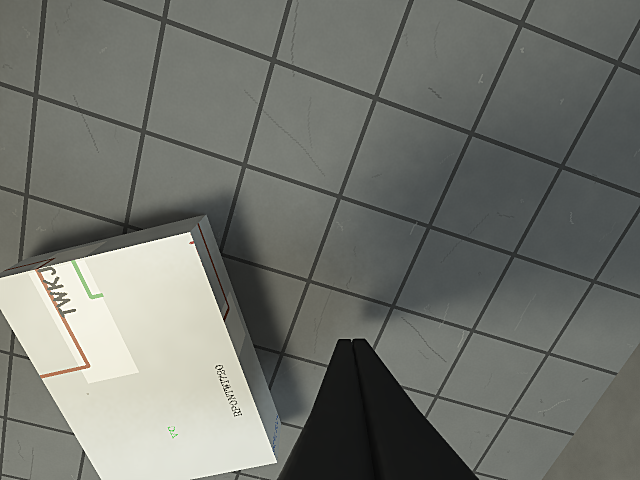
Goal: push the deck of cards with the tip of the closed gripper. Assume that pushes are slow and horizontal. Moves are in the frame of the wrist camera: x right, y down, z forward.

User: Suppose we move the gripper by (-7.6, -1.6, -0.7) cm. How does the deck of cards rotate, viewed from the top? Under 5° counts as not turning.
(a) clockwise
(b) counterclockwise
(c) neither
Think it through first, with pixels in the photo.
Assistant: The push goes from (351, 347) to (94, 299).
In the photo, it goes mostly left.
The center of mass is at (155, 363). Projected to the push's height, it's at (150, 371).
The push's line passes above the center of mass.
Pushing left, above the center of mass, turns it counterclockwise.
Answer: b
